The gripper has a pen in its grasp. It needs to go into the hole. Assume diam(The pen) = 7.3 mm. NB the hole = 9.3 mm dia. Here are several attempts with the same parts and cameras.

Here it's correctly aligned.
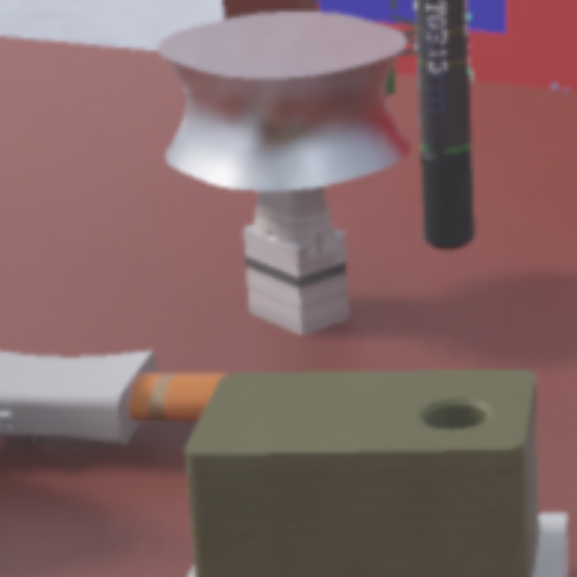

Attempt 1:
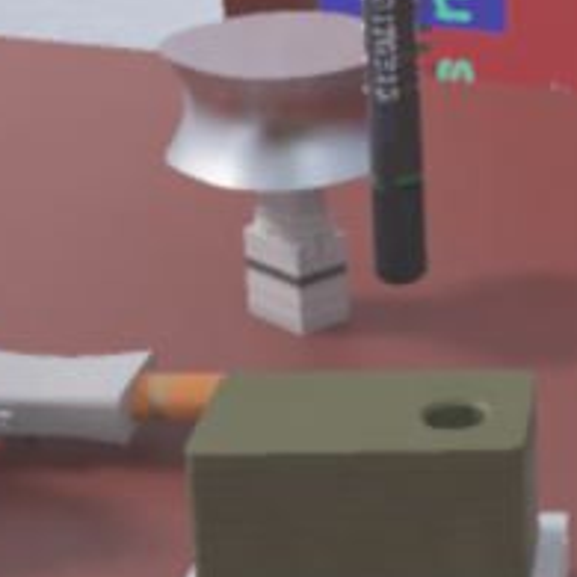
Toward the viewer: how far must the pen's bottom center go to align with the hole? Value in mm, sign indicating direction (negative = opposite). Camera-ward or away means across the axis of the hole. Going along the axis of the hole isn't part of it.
-9.9
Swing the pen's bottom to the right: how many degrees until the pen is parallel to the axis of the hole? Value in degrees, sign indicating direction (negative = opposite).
0
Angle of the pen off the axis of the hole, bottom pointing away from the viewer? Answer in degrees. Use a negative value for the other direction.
-2
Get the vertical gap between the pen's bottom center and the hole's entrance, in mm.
26.1 mm

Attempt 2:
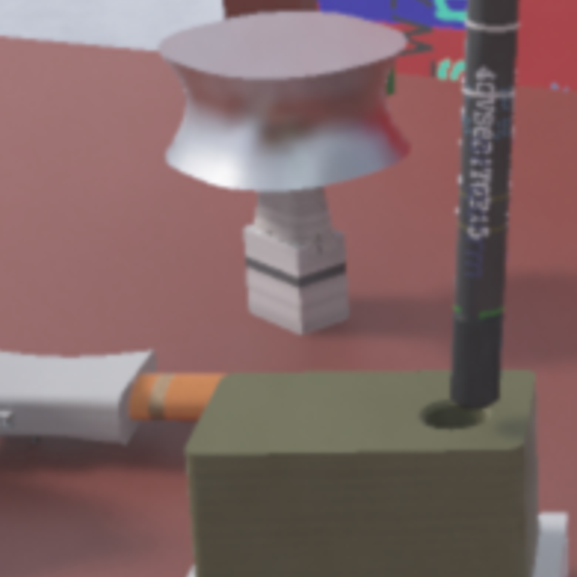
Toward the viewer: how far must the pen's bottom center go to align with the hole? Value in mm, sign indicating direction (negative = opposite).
-4.2
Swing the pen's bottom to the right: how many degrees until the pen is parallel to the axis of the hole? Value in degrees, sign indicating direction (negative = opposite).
+4
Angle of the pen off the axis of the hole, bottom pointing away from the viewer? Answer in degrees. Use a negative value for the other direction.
-1
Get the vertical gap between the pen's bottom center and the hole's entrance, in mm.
3.6 mm

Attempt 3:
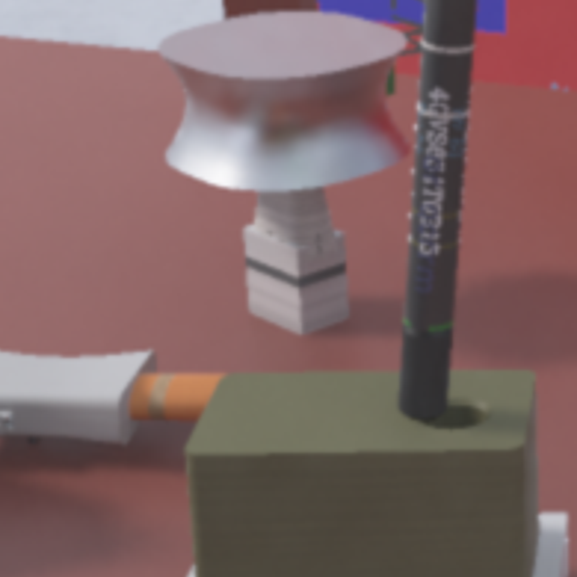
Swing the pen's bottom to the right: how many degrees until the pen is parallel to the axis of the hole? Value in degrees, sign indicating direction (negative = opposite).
+6
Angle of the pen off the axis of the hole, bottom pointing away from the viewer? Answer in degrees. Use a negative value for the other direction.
+2
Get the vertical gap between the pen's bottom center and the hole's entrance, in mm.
0.4 mm

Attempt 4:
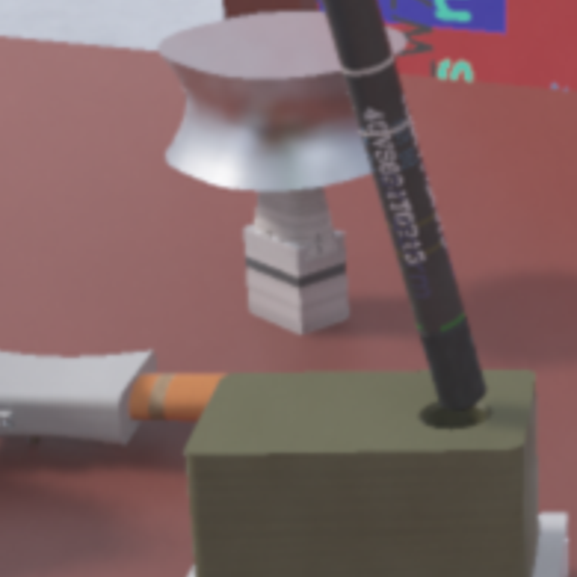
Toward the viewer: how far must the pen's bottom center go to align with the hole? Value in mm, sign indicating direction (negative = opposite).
+0.9
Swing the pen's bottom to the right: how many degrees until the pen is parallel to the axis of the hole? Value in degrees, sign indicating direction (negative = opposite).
-11
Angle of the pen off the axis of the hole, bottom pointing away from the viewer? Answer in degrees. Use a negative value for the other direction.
+9
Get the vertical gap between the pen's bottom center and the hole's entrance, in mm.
1.7 mm

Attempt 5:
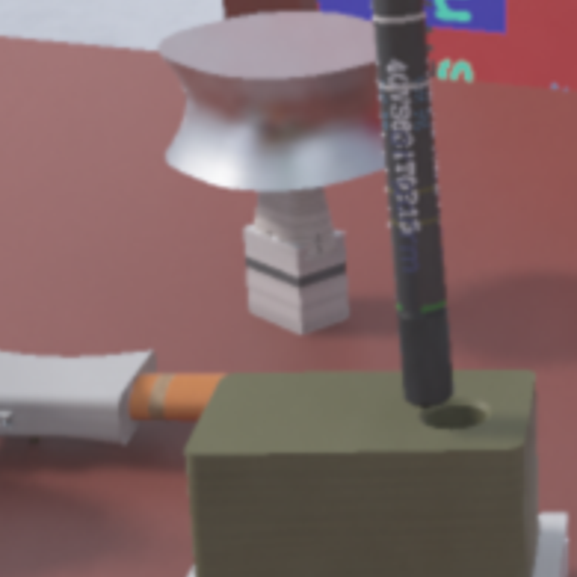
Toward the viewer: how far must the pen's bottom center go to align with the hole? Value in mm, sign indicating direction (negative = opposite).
-2.4
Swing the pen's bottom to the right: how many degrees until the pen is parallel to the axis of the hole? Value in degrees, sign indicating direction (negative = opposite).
-2
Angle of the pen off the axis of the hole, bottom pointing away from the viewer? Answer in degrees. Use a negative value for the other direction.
-5
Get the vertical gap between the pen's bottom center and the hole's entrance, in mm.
3.5 mm
